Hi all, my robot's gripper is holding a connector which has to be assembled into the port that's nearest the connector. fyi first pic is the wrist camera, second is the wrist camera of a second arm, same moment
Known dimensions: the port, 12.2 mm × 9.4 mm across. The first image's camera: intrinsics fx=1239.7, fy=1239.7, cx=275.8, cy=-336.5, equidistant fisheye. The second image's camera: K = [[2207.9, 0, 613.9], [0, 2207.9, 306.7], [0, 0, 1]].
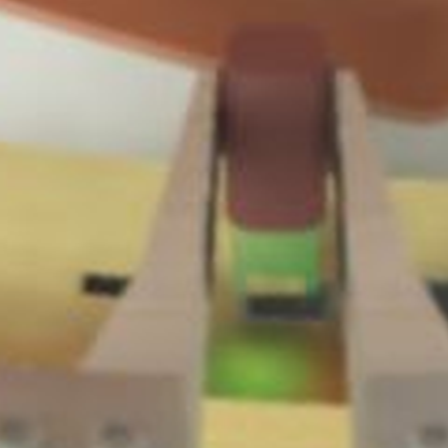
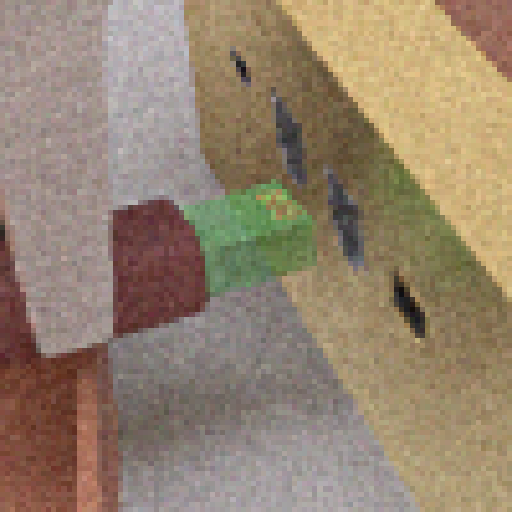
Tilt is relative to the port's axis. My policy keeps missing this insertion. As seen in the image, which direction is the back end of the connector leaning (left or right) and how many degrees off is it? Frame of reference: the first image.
Left, 6 degrees
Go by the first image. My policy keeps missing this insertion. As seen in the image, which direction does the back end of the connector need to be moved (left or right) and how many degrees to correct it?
Right, 6 degrees
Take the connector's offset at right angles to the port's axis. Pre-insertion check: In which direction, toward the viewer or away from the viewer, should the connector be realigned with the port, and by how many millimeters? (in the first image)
Away from the viewer, 2 mm
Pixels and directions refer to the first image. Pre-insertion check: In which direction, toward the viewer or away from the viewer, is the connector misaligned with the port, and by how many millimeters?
Toward the viewer, 2 mm
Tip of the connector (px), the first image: (276, 278)
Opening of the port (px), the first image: (288, 301)
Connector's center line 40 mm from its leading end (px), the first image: (276, 59)
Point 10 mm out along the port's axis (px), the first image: (296, 256)
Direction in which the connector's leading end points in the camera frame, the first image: [0.00, 0.96, 0.29]
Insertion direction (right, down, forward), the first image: [-0.11, 0.95, 0.29]
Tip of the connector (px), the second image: (298, 222)
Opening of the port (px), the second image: (345, 216)
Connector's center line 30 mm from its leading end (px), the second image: (70, 286)
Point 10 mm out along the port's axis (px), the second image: (270, 232)
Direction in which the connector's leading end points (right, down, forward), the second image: [0.86, -0.27, 0.42]
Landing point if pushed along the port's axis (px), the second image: (350, 211)
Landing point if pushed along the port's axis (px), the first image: (271, 310)
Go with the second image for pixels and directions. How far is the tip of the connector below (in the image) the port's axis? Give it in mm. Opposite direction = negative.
0
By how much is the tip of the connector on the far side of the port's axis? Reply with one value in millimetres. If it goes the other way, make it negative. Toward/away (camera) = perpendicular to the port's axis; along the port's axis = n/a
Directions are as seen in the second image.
-3
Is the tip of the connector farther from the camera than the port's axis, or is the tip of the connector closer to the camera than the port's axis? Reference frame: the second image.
Closer
